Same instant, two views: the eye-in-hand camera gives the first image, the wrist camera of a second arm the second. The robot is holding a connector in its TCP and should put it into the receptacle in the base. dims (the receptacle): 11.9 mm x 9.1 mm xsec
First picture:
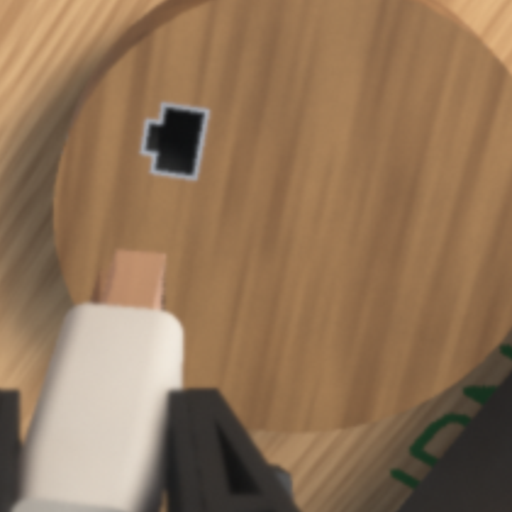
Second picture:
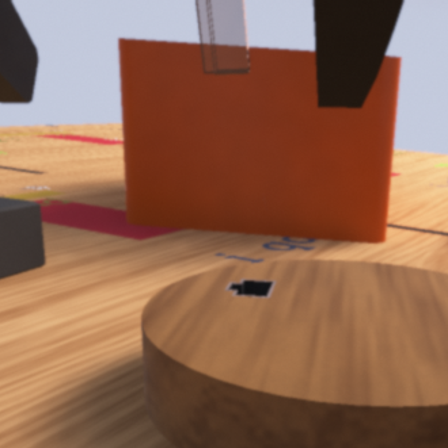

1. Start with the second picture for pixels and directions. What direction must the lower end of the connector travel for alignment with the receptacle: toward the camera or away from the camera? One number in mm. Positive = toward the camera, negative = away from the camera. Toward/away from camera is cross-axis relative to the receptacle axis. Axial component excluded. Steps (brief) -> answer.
The second picture: tip at (232, 71), receptacle at (255, 288)
The first picture: tip at (140, 286), receptacle at (179, 141)
Let g be the gap along the axis, d the offset away from the second picture's camera, and s the offset to the right in the second picture
s ≈ -5.2 mm
In the second picture it looks 42.6 mm out along the axis: 0.96 g + 0.29 d + 0.01 s = 42.6
In the first picture it looks 19.6 mm out along the axis: 0.36 g - 0.93 d = 19.6
Solving: g = 45.5 mm, d = -3.5 mm
Answer: -3.5
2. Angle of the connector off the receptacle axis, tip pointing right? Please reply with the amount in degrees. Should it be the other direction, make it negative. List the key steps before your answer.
Tip at (232, 71)
10 mm back along its center line: (227, 15)
If it were straight, that would be at (233, 16)
The difference has a component of 5.6 px left
At about 5.34 px/mm, that's 5.6 / 5.34 = 1.0 mm
Its tail end leans asin(1.0 / 10) = 6° that way, so its tip points right
Answer: 6
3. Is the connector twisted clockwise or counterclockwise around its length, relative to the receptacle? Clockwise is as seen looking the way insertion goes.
counterclockwise
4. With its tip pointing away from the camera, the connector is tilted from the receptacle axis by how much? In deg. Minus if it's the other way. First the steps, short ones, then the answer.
If it were straight, the connector would be seen about 91° from end-on
It's seen about 85° from end-on
Its tail end leans 91 - 85 = 6° toward the camera, so its tip points away from the camera
Answer: 6
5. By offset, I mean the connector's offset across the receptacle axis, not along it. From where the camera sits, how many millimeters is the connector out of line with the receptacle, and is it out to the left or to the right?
5.2 mm, to the left
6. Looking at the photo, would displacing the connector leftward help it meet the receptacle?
No
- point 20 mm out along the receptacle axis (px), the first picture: (179, 188)
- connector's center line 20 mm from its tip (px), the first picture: (117, 380)
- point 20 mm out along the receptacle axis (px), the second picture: (256, 199)
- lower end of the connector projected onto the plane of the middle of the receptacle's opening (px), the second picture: (231, 292)
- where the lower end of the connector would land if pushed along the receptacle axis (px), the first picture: (149, 160)
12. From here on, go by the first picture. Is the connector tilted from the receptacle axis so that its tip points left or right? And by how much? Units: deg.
6° right
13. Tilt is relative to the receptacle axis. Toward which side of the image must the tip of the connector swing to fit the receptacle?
Left
